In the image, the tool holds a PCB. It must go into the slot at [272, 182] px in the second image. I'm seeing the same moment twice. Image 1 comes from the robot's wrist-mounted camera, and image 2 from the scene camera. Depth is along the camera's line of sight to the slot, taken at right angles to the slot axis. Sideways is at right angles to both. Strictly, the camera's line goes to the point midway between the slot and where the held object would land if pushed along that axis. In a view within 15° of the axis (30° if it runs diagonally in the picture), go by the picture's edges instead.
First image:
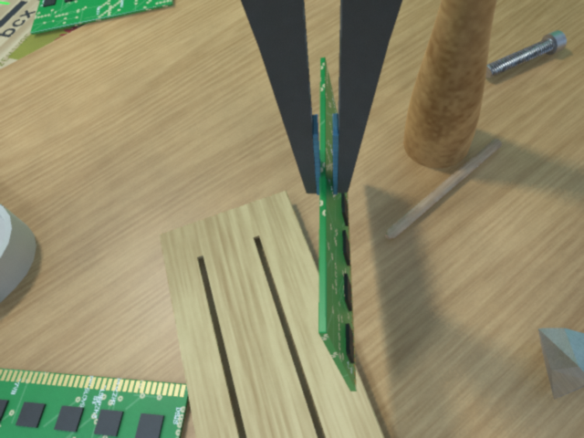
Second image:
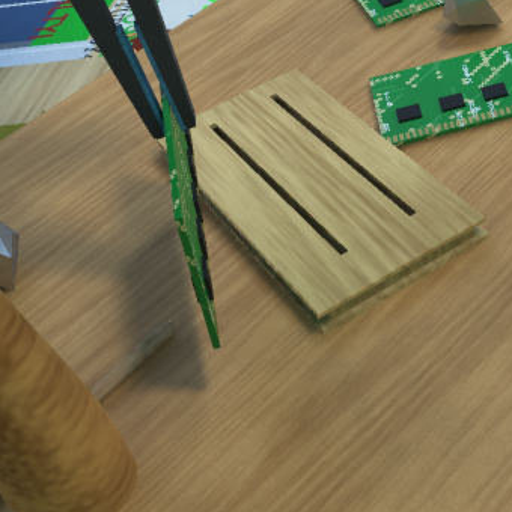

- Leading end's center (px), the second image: [200, 227]
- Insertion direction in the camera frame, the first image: [0.13, 0.51, 0.85]
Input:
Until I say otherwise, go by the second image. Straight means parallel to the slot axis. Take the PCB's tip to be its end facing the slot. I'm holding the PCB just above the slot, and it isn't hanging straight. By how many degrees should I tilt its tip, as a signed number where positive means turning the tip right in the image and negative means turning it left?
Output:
6.4°
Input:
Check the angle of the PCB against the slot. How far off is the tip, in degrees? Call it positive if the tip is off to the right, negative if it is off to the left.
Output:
-6.4°
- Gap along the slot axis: 12.2 mm
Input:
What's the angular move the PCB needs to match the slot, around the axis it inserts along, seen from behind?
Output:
19.6 degrees counterclockwise
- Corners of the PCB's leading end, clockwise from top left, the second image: [185, 134], [190, 133], [219, 341], [212, 343]
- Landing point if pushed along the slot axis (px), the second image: [216, 261]
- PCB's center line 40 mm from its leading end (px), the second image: [166, 104]
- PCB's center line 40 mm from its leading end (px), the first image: [323, 166]
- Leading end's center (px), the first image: [348, 249]
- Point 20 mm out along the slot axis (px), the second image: [250, 127]
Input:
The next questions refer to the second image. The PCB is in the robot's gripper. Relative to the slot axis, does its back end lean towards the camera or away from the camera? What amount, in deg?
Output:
Towards, 6.2°
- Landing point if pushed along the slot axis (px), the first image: [348, 265]
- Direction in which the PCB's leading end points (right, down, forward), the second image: [0.00, 0.73, 0.68]
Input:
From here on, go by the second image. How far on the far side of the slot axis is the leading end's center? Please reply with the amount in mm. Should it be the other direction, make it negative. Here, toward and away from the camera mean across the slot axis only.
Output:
-26.1
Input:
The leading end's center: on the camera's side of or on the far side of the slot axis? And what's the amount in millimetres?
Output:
Camera's side, 26.1 mm
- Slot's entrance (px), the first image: [293, 350]
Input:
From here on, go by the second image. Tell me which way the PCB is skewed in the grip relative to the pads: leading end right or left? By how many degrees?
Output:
Left, 9.9°
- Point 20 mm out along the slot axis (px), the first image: [283, 331]
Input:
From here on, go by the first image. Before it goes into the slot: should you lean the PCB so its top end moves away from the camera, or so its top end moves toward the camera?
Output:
toward
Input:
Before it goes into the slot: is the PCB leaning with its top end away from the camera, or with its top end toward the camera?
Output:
away
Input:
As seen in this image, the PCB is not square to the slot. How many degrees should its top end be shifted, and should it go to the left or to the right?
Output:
6.0 degrees, to the right
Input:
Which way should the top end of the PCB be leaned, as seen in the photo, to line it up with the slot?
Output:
Right
